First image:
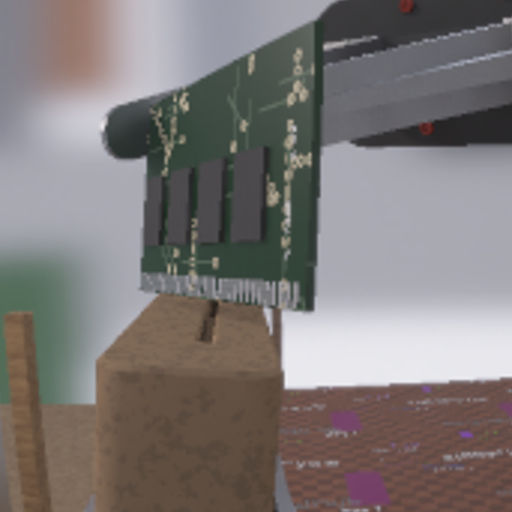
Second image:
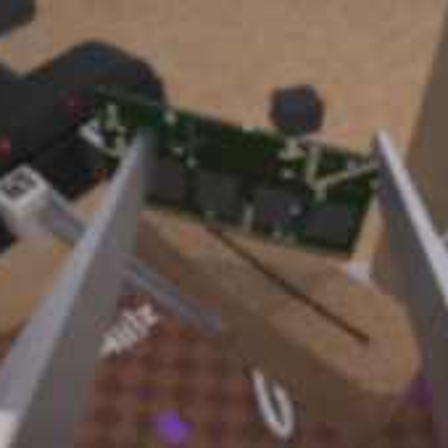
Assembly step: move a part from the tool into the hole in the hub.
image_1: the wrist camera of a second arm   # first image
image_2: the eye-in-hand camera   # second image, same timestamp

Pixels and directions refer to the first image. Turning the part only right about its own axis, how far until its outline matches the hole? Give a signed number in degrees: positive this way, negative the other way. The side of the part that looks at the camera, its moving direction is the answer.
-27
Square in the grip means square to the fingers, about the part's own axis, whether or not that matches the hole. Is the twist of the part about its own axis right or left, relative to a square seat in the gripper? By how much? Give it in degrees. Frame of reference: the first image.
Left, 14 degrees
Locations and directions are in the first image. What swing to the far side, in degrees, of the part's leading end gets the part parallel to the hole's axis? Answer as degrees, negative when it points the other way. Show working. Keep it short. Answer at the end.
If it were straight, the part would be seen about 83° from end-on
It's seen about 88° from end-on
Its rear end leans 88 - 83 = 5° to the far side, so its leading end points to the near side
=> 5
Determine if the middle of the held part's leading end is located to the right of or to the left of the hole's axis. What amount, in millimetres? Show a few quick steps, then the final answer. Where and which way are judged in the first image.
Leading end at (206,299), hole at (211,311)
Gap along the axis ≈ 4.1 mm
Pushed straight in, it lands at (205,321)
Its miss has a component of 5.6 px left
Scale that way ≈ 5.23 px/mm
Offset = 5.6 / 5.23 = 1.1 mm
=> Left, 1.1 mm
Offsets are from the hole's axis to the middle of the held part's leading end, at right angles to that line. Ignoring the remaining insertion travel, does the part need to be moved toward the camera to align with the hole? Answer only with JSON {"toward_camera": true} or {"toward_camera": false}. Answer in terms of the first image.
{"toward_camera": false}
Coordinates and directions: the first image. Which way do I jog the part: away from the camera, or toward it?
away
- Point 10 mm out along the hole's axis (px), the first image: (213,261)
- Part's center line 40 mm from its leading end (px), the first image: (217,82)
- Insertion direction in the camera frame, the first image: [-0.05, 0.99, 0.10]
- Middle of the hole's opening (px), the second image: (264,269)
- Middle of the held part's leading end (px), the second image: (227,230)
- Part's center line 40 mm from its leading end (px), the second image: (233,131)
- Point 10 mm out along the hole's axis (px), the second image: (264,248)
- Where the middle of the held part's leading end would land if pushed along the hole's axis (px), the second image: (228,239)
